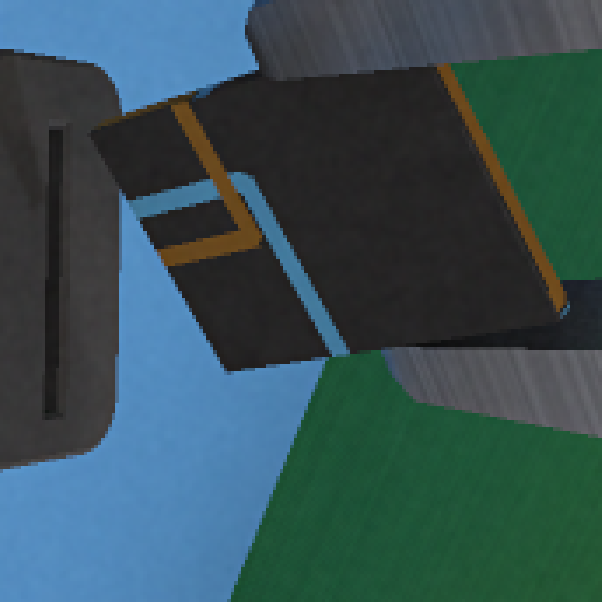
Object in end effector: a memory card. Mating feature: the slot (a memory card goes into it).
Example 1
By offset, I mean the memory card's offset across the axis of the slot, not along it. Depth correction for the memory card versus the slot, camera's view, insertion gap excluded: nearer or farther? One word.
nearer
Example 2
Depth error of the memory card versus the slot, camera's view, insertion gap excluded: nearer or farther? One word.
farther
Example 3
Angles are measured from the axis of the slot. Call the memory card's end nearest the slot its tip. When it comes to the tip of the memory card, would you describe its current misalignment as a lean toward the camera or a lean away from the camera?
Away
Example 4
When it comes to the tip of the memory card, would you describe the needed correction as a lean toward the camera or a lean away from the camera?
Toward
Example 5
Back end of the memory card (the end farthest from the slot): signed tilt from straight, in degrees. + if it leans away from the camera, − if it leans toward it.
-16°
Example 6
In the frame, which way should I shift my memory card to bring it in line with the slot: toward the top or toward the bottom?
bottom
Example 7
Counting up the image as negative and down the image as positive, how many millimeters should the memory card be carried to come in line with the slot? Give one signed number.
+2 mm
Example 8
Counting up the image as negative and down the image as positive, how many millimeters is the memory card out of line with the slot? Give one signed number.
-2 mm
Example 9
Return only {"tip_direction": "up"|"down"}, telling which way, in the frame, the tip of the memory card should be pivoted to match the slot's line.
{"tip_direction": "up"}
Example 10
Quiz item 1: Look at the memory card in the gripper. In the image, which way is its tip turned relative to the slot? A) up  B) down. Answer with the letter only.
B
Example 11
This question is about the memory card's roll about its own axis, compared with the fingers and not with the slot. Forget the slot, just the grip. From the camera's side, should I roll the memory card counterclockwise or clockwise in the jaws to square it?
counterclockwise
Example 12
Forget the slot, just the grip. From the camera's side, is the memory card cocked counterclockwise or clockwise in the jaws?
clockwise
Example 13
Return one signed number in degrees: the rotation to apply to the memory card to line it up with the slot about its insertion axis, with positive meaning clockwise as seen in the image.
31
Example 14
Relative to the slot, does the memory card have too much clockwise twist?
No.
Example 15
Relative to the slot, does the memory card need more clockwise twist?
Yes.
